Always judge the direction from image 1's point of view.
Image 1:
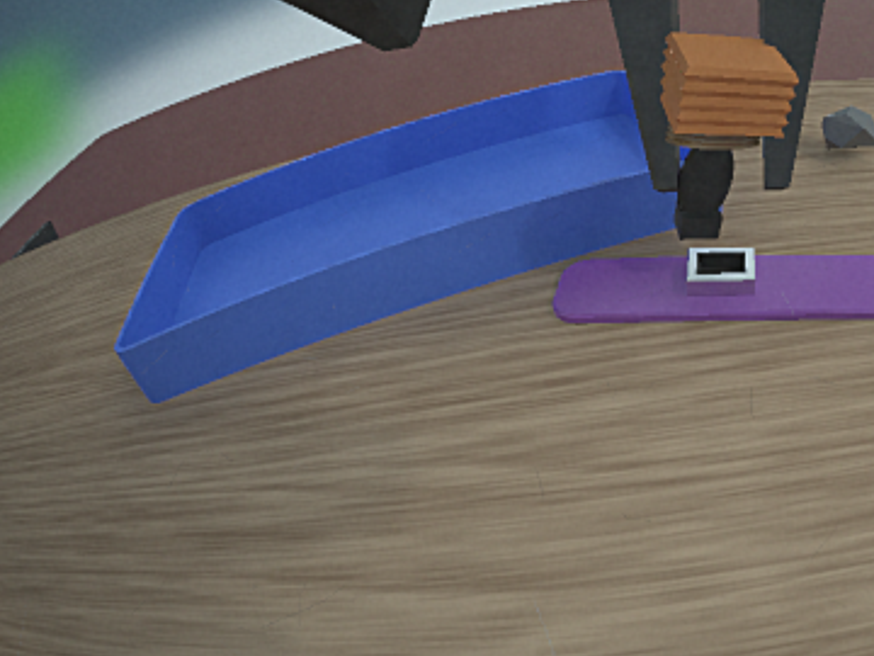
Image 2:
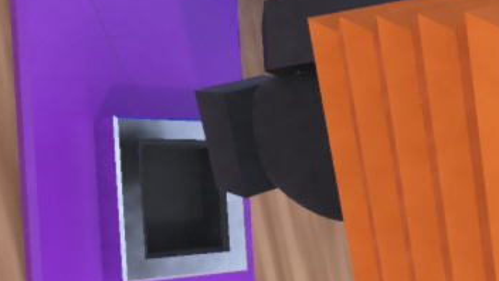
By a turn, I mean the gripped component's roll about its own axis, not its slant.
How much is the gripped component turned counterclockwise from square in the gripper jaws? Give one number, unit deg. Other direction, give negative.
15

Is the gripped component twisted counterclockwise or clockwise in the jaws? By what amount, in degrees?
15° counterclockwise
